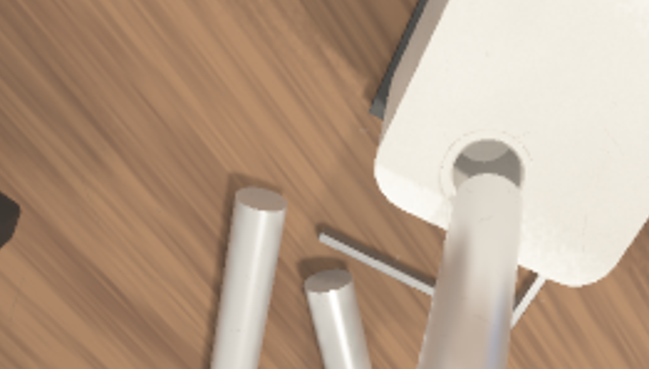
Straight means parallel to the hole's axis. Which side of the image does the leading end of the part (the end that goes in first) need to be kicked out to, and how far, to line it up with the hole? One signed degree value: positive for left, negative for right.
6°
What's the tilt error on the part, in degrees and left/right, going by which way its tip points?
6° right
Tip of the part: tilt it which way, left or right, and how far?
6° to the left
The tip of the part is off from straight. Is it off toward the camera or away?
toward
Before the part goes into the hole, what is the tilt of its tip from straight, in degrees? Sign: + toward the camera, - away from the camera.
+5°
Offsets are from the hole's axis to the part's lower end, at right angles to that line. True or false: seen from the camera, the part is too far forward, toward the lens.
False
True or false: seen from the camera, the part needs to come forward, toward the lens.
True
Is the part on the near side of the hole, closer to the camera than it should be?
No
